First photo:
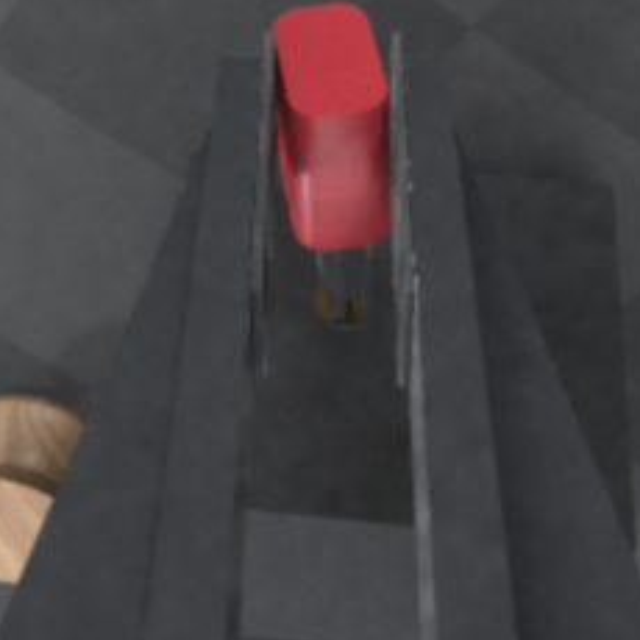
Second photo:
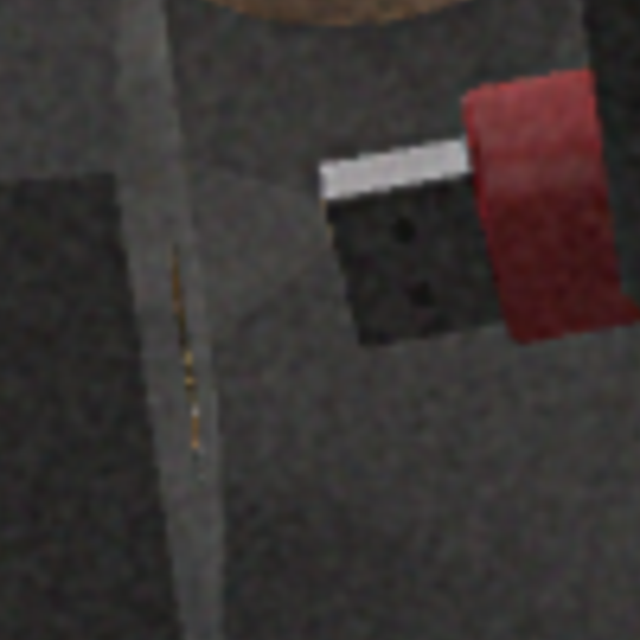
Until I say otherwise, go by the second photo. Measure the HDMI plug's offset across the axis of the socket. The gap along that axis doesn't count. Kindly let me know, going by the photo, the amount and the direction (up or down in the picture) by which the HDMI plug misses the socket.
Up, 5.0 mm
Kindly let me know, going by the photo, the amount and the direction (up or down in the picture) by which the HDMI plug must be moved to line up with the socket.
Down, 5.0 mm
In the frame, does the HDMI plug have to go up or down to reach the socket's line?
It has to go down in the frame.
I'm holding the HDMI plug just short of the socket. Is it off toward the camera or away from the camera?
It's off toward the camera.
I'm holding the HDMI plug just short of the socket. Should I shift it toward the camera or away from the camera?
I should shift it away from the camera.
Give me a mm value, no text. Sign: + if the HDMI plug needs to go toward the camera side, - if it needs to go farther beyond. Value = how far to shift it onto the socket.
-3.1
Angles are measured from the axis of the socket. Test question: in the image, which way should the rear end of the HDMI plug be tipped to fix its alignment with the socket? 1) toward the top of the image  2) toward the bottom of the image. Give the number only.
2
